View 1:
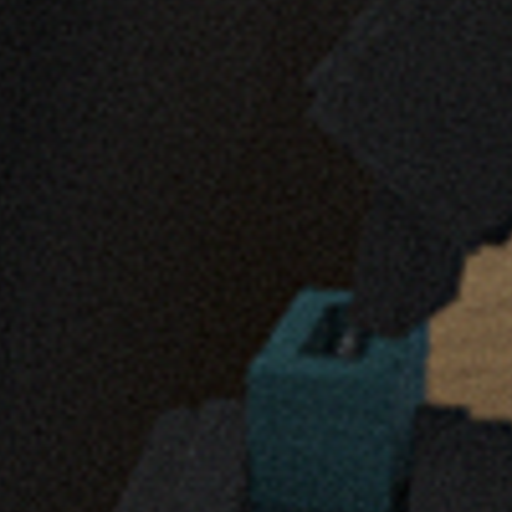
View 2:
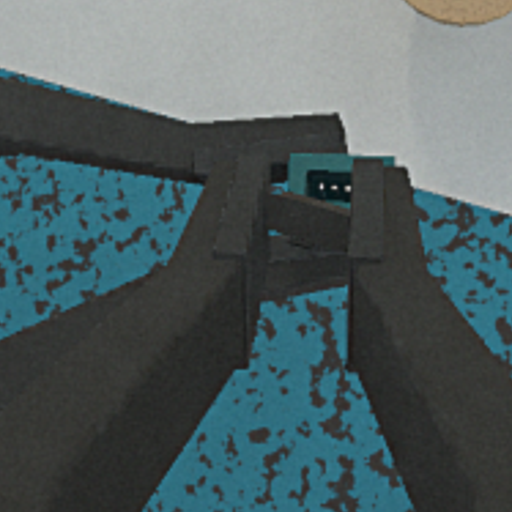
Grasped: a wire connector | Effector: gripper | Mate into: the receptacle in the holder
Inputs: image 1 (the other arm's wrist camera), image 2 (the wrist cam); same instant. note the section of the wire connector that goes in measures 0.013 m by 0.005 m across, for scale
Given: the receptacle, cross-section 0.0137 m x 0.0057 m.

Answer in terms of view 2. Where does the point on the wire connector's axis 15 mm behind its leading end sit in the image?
(310, 217)

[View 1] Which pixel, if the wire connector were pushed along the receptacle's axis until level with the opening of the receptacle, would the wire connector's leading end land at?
(401, 353)

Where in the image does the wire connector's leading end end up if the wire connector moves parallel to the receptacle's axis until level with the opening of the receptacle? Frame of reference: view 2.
(317, 217)

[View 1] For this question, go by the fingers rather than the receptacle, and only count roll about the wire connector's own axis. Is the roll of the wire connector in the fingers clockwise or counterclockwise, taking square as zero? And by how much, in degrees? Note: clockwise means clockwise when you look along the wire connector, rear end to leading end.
14 degrees clockwise

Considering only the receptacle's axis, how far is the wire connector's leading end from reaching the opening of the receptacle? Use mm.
3.6 mm

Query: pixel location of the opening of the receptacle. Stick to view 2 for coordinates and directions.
(341, 186)

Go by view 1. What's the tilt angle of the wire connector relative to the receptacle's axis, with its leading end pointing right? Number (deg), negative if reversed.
-11

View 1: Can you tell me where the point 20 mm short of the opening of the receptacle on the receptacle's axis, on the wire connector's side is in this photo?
(347, 105)

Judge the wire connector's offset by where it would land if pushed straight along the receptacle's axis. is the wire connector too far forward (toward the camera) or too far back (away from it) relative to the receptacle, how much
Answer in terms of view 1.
too far forward, 5.2 mm

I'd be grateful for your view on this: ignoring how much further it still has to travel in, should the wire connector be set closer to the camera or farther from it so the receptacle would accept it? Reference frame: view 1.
farther

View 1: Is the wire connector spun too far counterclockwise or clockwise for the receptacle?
Clockwise

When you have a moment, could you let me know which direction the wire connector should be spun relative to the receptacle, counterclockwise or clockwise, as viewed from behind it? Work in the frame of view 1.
Counterclockwise

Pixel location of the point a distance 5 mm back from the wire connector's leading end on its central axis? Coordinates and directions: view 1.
(415, 257)

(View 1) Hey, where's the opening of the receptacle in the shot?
(344, 330)

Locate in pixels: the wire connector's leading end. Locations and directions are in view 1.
(402, 312)

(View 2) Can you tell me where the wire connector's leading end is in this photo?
(316, 214)

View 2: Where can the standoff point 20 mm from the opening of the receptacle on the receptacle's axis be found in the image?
(339, 164)

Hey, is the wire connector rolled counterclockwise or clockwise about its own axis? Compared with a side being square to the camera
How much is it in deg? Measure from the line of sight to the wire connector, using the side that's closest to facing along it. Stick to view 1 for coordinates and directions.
19 degrees clockwise

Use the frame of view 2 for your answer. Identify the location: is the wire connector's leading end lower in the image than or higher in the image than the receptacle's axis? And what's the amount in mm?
5.6 mm lower

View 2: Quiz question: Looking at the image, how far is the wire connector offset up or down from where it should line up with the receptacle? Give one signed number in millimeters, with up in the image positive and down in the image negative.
-5.6 mm

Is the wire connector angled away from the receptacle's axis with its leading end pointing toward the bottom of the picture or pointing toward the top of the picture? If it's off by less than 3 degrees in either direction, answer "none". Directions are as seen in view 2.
up
